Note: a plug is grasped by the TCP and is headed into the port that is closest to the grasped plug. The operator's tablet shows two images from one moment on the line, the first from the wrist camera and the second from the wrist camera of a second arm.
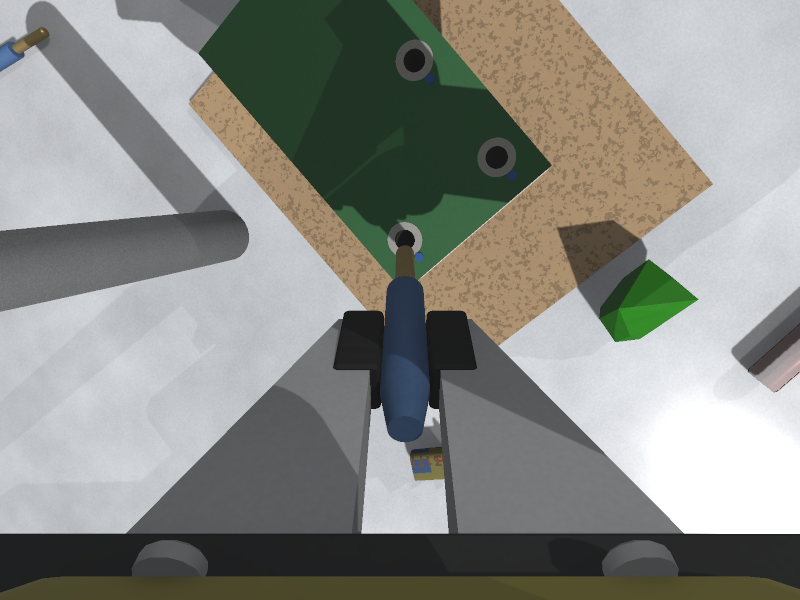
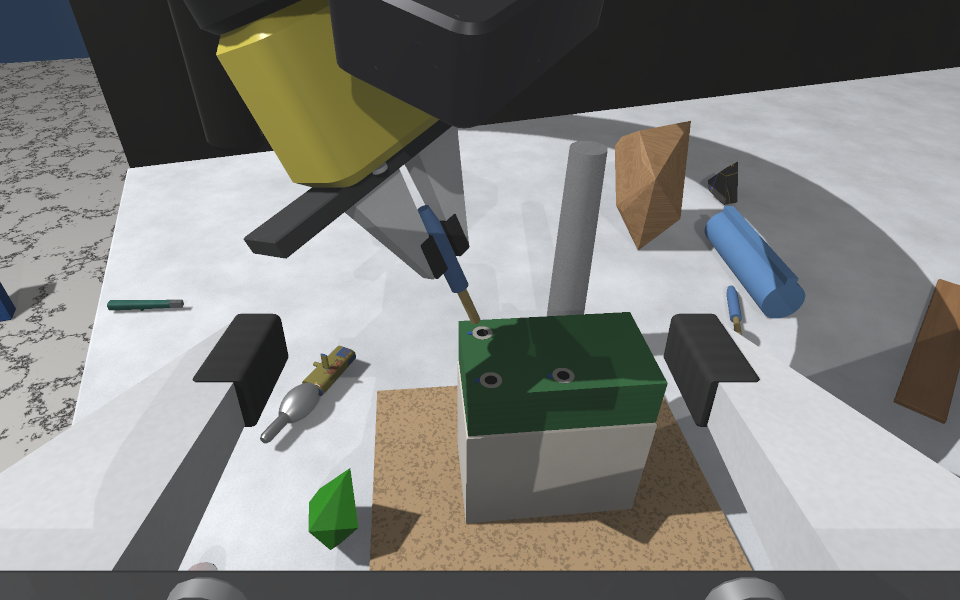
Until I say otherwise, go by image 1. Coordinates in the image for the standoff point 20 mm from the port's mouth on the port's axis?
(382, 250)
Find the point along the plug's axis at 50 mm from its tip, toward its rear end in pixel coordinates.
(405, 409)
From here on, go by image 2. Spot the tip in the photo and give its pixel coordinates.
(476, 321)
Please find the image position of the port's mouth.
(482, 332)
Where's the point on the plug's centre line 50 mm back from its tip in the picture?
(426, 217)
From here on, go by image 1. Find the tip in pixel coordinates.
(405, 252)
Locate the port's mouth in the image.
(404, 239)
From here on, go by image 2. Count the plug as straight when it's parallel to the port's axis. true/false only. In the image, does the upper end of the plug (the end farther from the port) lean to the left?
true
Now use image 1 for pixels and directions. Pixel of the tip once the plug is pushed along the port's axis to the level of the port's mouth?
(410, 249)
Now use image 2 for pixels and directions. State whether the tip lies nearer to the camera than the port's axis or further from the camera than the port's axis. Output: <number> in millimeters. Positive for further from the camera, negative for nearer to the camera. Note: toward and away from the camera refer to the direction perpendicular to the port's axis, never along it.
0.2
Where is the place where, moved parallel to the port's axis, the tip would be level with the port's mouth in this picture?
(476, 332)
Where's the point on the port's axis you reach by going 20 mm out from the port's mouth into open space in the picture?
(483, 293)
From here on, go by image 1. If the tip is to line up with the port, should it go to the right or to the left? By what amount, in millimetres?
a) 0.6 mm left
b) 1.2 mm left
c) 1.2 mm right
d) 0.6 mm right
b
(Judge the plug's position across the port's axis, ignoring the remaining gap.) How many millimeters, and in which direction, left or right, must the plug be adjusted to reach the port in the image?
1.2 mm, left
